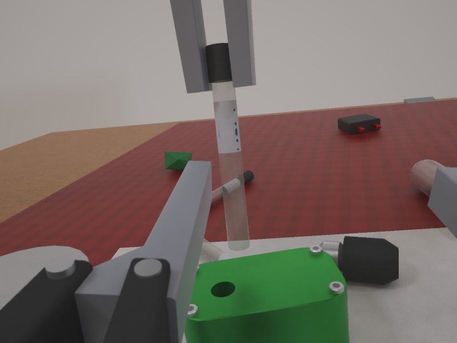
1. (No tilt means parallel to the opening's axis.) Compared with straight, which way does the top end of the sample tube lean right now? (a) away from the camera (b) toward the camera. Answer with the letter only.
a
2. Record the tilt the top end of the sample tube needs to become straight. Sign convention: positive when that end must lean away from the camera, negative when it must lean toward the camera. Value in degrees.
-10°
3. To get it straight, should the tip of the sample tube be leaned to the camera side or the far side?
Lean it 10° to the far side.
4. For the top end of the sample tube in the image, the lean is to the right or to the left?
right
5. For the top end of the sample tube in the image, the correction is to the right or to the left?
left
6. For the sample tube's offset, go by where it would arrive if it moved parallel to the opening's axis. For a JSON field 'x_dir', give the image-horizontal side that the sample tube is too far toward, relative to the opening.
right
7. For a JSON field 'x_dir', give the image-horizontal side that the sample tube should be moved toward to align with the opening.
left
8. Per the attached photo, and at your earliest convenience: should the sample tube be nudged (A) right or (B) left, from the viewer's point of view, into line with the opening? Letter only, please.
B
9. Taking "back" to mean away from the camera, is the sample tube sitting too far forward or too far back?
too far back
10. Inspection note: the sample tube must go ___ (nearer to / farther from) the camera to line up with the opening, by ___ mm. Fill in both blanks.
Nearer to, 11 mm
